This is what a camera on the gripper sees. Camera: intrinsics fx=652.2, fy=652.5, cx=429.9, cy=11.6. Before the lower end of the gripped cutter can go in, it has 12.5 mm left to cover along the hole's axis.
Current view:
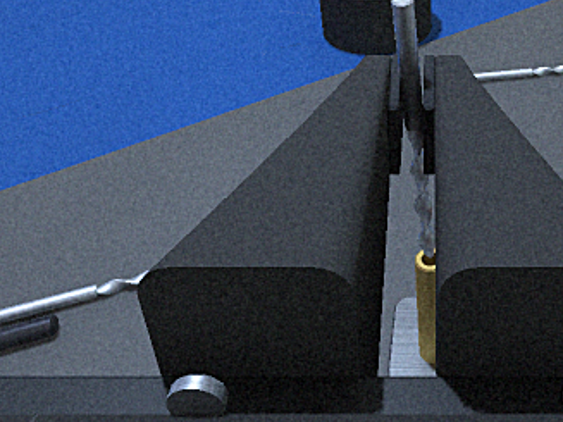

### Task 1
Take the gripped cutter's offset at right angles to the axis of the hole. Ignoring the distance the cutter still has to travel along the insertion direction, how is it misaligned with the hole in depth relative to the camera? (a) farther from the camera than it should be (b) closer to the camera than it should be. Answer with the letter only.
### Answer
b
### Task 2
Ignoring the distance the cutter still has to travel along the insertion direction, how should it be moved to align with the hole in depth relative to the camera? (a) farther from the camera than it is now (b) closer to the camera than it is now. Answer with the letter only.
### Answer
a
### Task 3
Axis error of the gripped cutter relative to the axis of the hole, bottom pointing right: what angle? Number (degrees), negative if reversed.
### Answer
+3
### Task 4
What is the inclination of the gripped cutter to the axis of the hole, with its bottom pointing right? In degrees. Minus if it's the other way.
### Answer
+3
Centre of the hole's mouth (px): (430, 258)
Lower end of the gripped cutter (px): (427, 251)
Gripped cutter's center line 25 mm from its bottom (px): (417, 149)
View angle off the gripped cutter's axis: 43°
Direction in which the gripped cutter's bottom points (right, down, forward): [0.07, 0.89, 0.46]
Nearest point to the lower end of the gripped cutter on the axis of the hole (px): (428, 215)
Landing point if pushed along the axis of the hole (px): (429, 296)
